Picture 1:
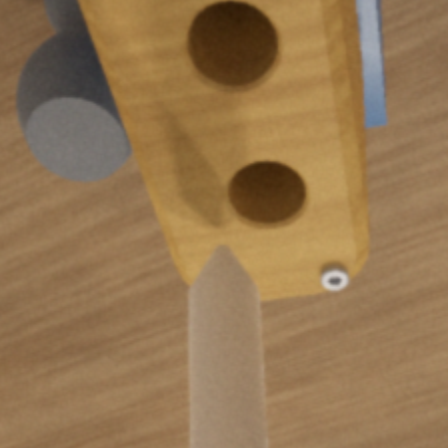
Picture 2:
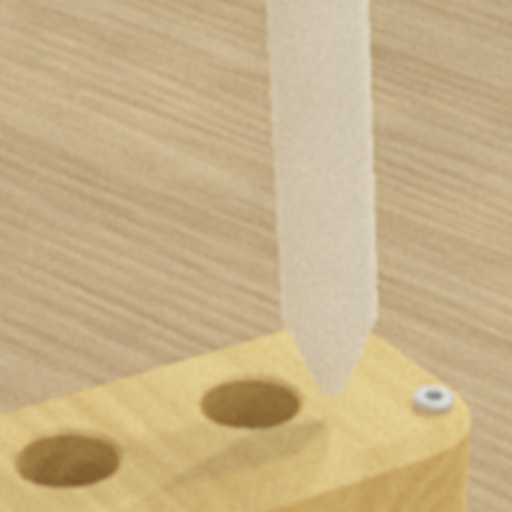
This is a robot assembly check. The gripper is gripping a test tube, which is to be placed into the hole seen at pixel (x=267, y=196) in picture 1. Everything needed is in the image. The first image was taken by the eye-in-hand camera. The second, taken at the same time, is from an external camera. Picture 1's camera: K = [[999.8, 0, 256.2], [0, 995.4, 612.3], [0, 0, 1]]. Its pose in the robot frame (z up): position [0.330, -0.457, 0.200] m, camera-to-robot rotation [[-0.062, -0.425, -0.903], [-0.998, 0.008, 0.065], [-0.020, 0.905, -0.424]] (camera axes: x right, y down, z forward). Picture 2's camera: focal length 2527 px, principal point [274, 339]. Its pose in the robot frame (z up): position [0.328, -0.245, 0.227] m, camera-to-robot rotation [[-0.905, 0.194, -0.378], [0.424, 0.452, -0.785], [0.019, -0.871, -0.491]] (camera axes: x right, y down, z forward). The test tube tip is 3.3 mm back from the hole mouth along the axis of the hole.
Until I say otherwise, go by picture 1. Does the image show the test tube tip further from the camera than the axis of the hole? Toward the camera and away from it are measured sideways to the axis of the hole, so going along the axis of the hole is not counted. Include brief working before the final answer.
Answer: Picture 1: leading end at [222, 251], hole at [267, 196]
Picture 2: leading end at [332, 390], hole at [249, 400]
Let g be the gap along the axis, d the offset away from picture 1's camera, and s the offset to the right in picture 1
s ≈ -5.8 mm
In picture 1 it looks 7.2 mm out along the axis: 0.67 g + 0.74 d + 0.02 s = 7.2
In picture 2 it looks 8.5 mm across the axis (right is positive): 0.94 d - 0.33 s = 8.5
Solving: g = 3.2 mm, d = 7.0 mm
Answer: Yes
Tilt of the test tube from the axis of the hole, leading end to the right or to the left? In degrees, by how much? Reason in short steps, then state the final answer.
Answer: Leading end at [222, 251]
30 mm back along its center line: [228, 421]
If it were straight, that would be at [214, 428]
The difference has a component of 13.7 px to the right
At about 7.94 px/mm, that's 13.7 / 7.94 = 1.7 mm
Its rear end leans asin(1.7 / 30) = 3° that way, so its leading end points to the left
Answer: 3° left
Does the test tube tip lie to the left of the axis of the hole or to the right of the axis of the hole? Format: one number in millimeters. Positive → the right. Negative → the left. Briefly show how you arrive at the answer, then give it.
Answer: Leading end at [222, 251], hole at [267, 196]
Gap along the axis ≈ 3.3 mm
Pushed straight in, it lands at [223, 233]
Its miss has a component of 42.2 px to the left
Scale that way ≈ 7.26 px/mm
Offset = 42.2 / 7.26 = 5.8 mm
Answer: -5.8
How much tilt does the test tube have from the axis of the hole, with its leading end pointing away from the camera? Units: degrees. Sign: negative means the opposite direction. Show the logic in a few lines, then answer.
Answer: If it were straight, the test tube would be seen about 45° from end-on
It's seen about 42° from end-on
Its rear end leans 45 - 42 = 3° nearer to the camera, so its leading end points further from the camera
Answer: 3
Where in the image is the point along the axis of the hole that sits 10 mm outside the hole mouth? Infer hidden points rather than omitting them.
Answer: [265, 251]
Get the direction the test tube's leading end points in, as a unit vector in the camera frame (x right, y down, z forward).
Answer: [-0.04, -0.88, 0.46]
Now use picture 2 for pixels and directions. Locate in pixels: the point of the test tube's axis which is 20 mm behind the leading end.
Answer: [325, 214]
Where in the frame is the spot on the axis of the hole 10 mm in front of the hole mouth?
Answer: [251, 317]
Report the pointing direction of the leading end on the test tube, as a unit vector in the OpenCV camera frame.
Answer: [0.05, 0.89, 0.46]
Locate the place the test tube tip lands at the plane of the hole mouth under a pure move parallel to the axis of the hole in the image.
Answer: [331, 417]
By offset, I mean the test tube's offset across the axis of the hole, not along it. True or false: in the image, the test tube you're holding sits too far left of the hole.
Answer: False
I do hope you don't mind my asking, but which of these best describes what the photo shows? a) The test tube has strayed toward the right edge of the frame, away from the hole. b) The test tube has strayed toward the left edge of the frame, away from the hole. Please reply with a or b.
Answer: a
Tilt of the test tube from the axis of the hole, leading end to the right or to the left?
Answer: Right
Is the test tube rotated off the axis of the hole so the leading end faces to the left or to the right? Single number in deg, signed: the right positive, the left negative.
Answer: 4
